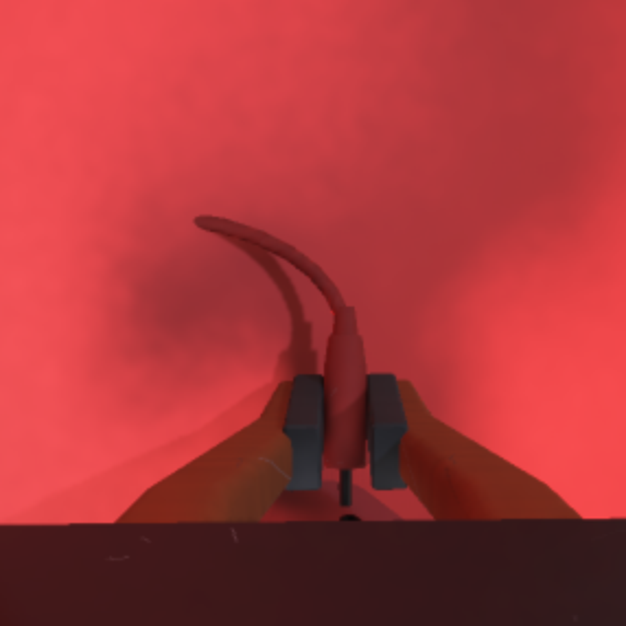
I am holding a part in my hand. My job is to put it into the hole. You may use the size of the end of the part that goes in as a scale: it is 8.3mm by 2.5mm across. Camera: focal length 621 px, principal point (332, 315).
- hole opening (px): (356, 525)
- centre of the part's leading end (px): (345, 503)
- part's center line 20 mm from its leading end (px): (345, 398)
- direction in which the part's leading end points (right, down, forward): [0.00, 0.99, -0.13]
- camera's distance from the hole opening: 12.6 cm
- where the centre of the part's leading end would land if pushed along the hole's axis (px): (345, 521)
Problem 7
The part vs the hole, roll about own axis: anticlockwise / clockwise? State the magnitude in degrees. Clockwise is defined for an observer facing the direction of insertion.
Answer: clockwise, 26°
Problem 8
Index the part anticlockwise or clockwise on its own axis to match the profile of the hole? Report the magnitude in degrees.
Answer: anticlockwise, 26°
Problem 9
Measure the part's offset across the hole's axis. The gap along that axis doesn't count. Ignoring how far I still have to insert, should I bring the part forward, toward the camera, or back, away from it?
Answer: I should bring it forward.
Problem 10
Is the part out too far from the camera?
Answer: Yes
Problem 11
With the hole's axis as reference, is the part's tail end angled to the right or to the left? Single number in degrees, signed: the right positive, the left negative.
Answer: 0
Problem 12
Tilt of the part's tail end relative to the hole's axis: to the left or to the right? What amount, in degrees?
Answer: 0°
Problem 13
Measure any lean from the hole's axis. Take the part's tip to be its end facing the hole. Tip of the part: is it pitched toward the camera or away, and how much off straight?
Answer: Toward, 15°
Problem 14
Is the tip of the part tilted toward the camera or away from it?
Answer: toward
